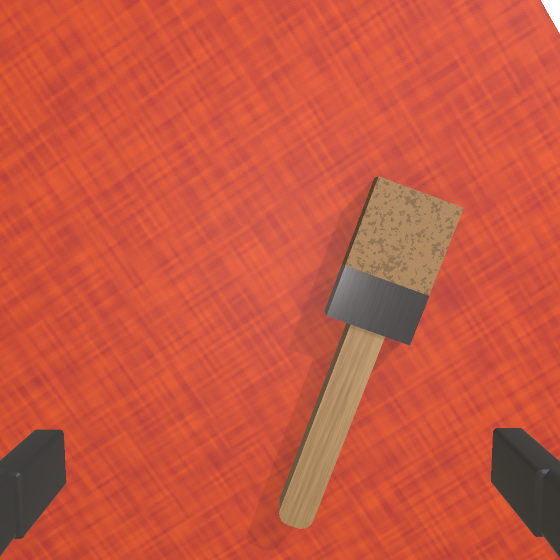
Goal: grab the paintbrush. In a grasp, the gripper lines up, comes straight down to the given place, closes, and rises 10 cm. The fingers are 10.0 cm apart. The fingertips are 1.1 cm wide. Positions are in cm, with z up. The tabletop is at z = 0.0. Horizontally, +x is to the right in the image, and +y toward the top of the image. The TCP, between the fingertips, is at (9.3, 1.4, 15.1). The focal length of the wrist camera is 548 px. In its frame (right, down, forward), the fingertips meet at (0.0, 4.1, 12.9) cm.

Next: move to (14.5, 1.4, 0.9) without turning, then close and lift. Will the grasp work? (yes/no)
yes
